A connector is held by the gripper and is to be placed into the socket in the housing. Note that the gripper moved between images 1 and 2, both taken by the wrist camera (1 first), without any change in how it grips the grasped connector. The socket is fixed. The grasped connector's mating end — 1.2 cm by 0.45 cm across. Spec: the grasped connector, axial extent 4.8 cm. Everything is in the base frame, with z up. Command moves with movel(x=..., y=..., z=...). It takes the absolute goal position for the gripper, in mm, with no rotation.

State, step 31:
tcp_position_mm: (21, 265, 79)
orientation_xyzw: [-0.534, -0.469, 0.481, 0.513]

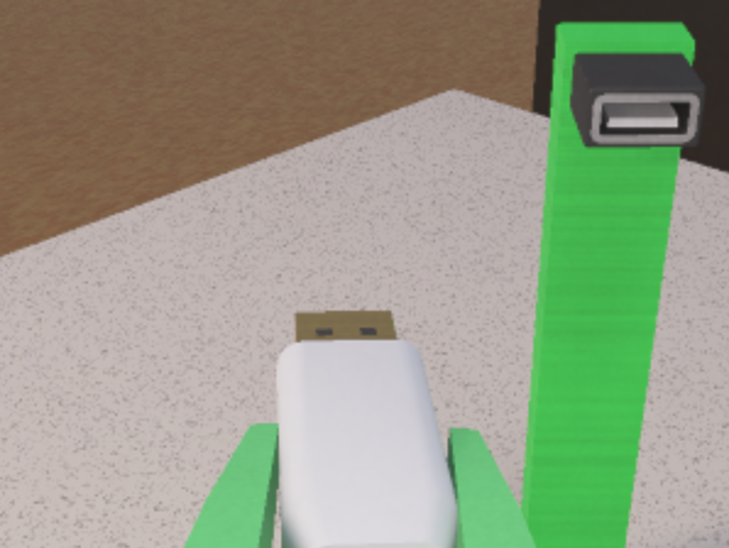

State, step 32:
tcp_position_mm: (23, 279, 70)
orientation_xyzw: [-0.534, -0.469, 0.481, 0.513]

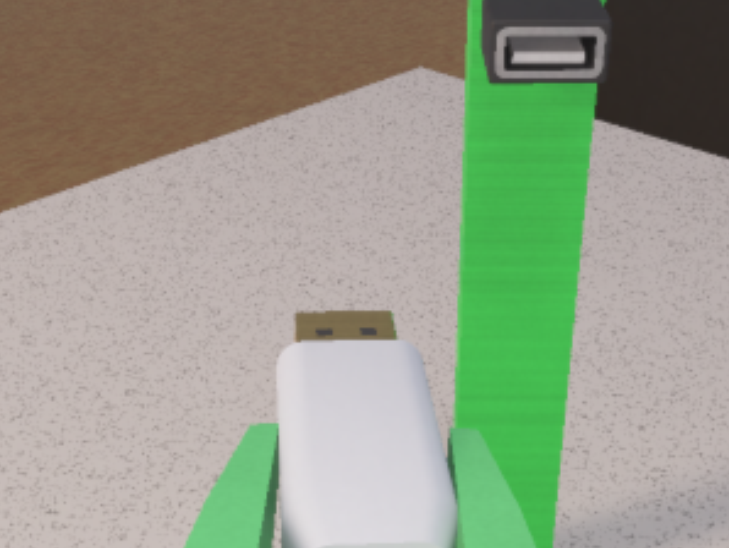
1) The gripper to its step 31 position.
movel(x=21, y=265, z=79)
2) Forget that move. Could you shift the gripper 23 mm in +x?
movel(x=46, y=279, z=70)
